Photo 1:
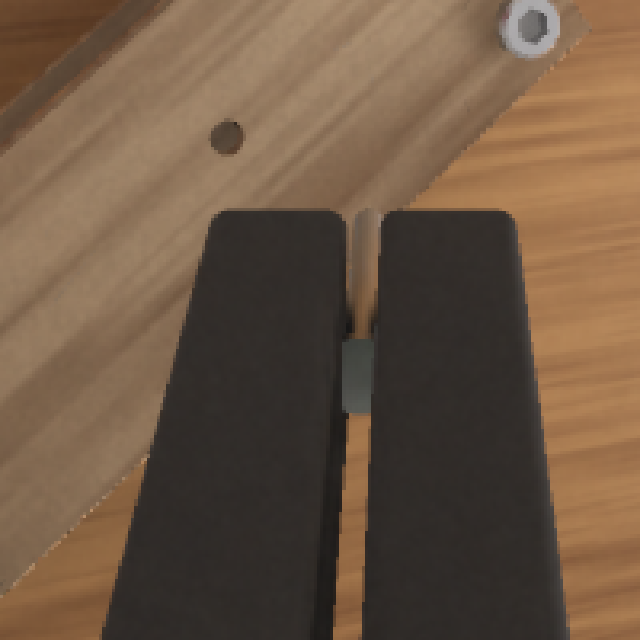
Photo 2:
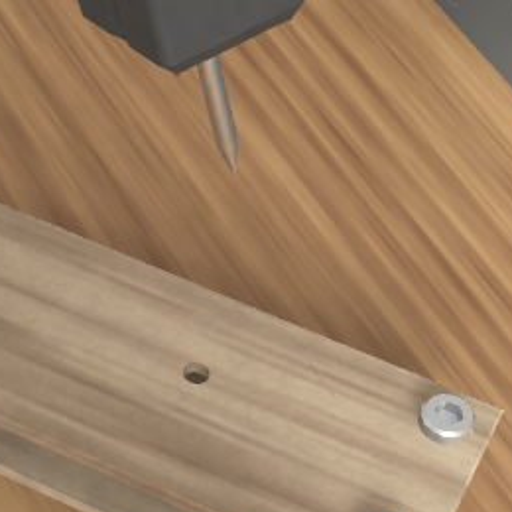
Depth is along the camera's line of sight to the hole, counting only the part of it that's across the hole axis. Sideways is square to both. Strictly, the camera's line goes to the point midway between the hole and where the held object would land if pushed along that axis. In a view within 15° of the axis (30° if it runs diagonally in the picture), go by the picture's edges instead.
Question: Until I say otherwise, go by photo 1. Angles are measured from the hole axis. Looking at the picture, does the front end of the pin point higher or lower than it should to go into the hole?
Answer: higher
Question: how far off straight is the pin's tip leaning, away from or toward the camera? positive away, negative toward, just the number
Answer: +17°
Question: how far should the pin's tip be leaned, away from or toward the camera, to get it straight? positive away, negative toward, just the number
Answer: -17°
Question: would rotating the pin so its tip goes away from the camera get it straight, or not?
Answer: no
